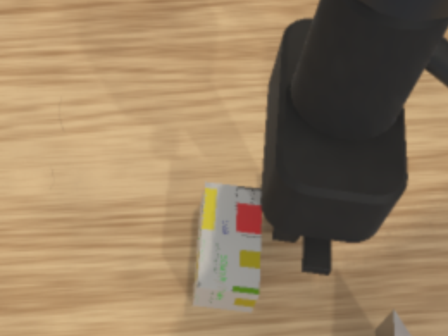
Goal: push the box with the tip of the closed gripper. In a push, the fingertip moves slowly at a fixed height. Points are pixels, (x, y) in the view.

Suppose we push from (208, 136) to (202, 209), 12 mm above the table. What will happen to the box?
It slides, and turns counterclockwise by about 10° (seen from above).
